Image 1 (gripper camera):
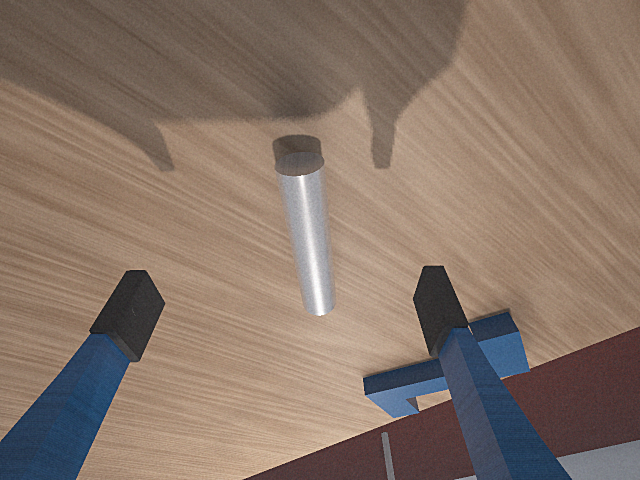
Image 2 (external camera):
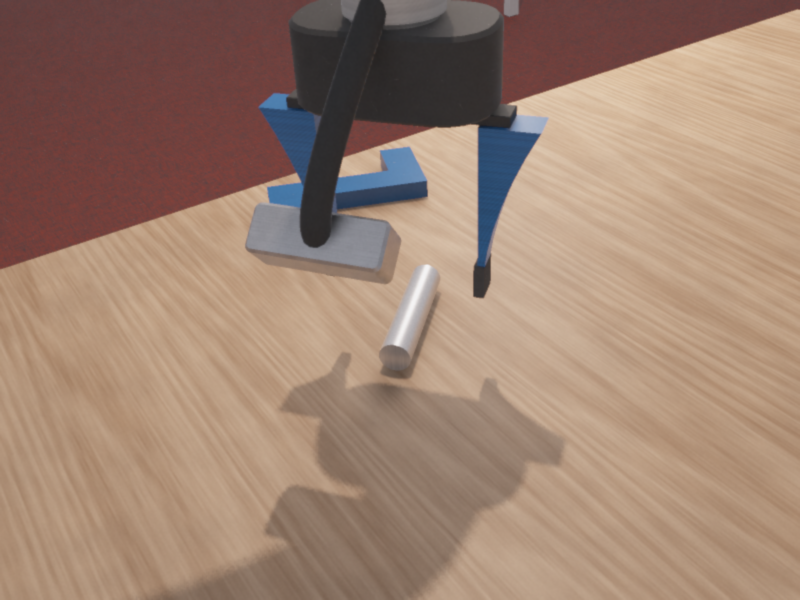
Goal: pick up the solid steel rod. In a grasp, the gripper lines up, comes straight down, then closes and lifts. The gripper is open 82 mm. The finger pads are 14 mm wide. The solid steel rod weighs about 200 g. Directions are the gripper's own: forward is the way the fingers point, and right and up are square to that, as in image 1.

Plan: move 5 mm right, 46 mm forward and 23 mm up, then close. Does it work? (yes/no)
yes

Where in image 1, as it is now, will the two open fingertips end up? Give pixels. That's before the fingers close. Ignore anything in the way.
[196, 154] and [412, 151]

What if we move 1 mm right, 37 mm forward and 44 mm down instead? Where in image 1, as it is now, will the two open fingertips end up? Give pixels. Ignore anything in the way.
[219, 286] and [381, 283]
